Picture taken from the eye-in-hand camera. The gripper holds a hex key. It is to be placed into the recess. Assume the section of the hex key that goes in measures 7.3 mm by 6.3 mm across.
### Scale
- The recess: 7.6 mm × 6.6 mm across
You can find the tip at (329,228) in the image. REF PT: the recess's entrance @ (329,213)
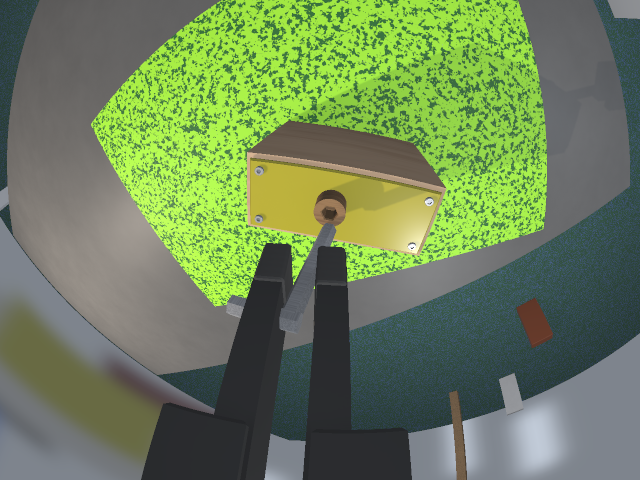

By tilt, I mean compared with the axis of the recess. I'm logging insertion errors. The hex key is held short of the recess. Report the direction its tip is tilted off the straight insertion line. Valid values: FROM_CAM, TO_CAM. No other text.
FROM_CAM
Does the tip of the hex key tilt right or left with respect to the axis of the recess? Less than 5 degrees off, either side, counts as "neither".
right
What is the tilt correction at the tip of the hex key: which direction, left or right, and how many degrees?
Left, 7°
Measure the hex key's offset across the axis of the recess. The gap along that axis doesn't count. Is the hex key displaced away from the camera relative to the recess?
Yes
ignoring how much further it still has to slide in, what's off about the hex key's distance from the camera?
it's too far
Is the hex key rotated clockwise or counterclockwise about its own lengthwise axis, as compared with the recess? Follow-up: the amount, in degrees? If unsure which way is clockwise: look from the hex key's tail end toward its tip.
5 degrees counterclockwise
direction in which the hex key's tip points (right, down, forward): [0.25, -0.52, 0.81]
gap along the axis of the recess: 0.5 mm
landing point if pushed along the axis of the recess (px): (329,228)
